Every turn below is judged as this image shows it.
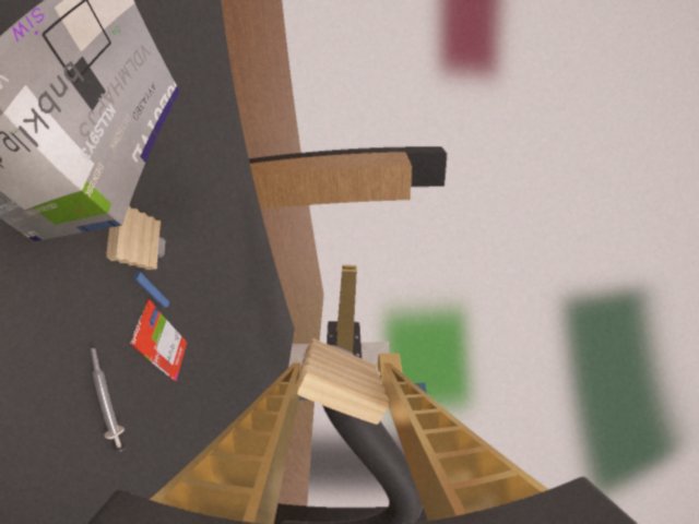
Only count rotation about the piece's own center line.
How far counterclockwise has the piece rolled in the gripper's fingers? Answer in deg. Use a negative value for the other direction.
-24
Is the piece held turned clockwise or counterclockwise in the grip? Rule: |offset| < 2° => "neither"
Clockwise
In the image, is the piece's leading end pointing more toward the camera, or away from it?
Away
